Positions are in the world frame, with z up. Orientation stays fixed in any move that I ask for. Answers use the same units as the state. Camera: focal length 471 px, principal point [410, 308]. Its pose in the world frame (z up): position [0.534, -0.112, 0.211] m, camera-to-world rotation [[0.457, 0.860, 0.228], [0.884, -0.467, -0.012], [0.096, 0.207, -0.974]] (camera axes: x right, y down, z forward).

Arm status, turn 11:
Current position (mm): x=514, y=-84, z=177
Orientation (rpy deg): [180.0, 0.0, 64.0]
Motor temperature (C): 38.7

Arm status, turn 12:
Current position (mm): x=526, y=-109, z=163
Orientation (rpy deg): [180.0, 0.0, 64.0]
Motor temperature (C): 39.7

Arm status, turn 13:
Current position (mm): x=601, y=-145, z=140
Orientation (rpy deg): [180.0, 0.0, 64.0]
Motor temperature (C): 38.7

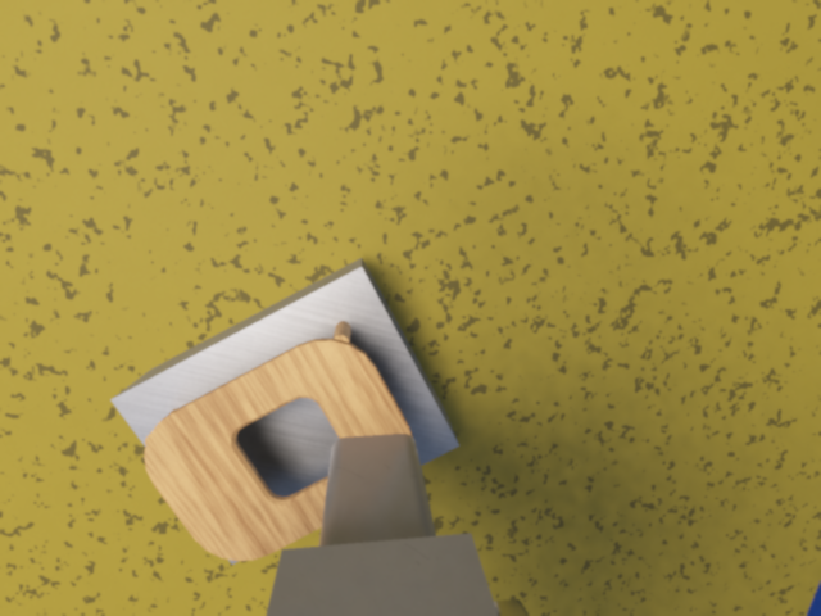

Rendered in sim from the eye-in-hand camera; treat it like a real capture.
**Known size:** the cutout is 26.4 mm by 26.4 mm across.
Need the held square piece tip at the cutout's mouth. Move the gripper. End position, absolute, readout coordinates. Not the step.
x=583, y=-162, z=140

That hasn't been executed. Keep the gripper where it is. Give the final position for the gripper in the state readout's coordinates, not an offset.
x=601, y=-145, z=140

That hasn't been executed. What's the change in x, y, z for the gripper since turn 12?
x=75, y=-36, z=-23
